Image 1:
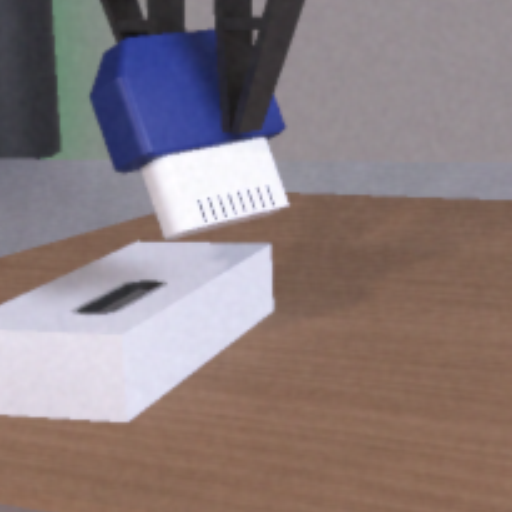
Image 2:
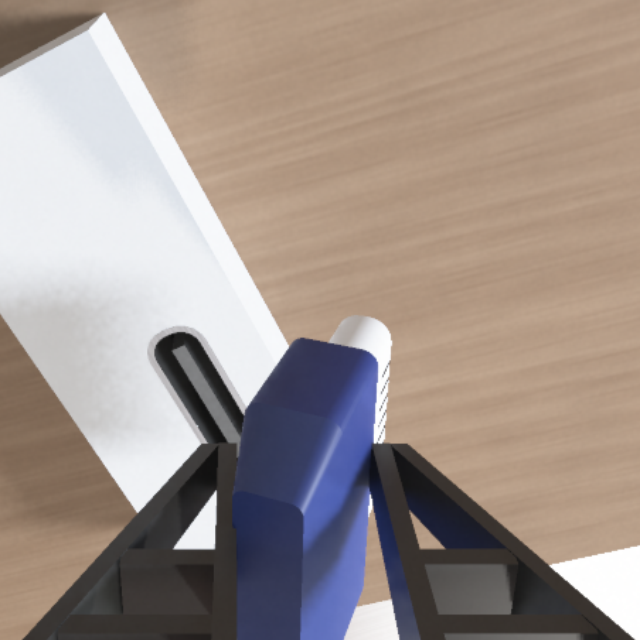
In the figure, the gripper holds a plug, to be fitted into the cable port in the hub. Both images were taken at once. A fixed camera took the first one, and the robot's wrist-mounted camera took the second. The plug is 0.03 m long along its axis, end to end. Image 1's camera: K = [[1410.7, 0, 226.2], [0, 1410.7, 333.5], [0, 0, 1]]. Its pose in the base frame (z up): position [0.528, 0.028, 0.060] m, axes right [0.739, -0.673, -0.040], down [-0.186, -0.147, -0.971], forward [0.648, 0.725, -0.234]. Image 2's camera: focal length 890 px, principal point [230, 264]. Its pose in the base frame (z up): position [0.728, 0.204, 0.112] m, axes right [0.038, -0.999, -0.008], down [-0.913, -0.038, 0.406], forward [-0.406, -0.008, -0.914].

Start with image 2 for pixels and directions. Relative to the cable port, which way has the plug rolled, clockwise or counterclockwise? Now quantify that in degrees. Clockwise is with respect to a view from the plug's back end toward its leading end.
clockwise, 27°

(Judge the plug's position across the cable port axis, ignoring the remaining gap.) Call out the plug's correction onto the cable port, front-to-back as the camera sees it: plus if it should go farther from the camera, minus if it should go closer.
+6.6 mm

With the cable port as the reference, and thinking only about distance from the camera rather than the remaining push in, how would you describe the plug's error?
Closer to the camera than the target

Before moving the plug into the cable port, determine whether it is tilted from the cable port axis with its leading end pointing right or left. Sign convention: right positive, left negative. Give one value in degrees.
23

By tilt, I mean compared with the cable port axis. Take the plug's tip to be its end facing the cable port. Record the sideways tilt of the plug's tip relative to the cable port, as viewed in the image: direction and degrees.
Right, 23°
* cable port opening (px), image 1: [121, 296]
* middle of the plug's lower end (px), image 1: [229, 222]
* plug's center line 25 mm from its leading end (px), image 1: [176, 70]
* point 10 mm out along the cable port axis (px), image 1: [117, 235]
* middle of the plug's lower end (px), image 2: [360, 409]
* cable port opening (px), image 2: [213, 410]
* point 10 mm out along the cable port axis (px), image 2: [211, 456]
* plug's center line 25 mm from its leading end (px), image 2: [286, 558]
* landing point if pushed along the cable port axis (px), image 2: [348, 355]
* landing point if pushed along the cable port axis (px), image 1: [232, 301]

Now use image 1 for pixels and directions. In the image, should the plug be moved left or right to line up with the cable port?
Left

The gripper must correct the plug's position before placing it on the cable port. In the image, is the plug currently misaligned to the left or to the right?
To the right
